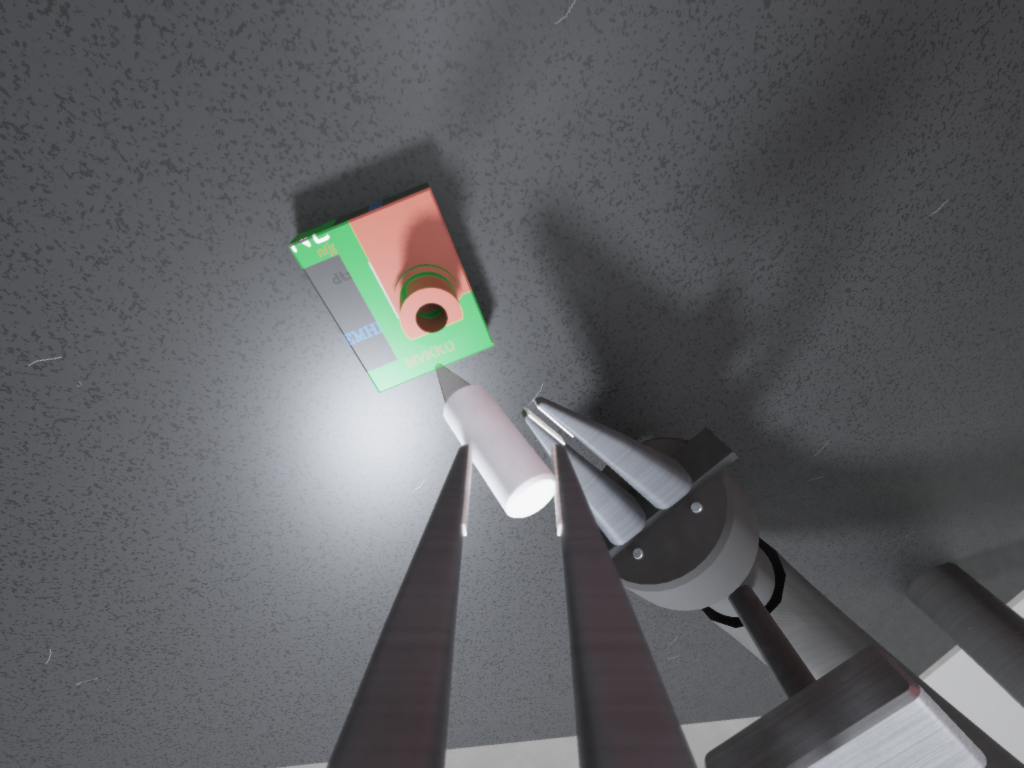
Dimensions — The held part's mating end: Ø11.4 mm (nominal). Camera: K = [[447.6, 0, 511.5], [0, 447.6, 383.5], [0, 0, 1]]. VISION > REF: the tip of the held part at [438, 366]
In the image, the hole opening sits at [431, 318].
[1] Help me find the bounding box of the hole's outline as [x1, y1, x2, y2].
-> [415, 302, 447, 332]

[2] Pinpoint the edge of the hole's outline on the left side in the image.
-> [415, 320]

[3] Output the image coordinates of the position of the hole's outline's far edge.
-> [434, 332]

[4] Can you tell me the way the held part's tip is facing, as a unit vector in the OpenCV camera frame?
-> [-0.50, -0.58, 0.64]

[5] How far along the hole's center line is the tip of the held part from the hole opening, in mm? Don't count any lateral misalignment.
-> 27.6 mm

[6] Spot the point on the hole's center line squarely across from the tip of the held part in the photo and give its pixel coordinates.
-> [437, 350]

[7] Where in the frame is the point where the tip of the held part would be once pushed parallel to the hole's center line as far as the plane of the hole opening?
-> [432, 332]

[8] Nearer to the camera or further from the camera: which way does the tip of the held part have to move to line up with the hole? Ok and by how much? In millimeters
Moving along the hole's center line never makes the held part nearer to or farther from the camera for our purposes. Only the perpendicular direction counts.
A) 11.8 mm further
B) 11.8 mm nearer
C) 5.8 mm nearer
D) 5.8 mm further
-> C

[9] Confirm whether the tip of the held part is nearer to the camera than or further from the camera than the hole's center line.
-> further

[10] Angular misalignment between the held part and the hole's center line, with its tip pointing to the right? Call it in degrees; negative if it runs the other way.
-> -17.1

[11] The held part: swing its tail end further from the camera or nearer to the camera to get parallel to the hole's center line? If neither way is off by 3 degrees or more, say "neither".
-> nearer

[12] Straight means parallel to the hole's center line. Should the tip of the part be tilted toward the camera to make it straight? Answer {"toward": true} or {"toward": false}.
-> {"toward": false}
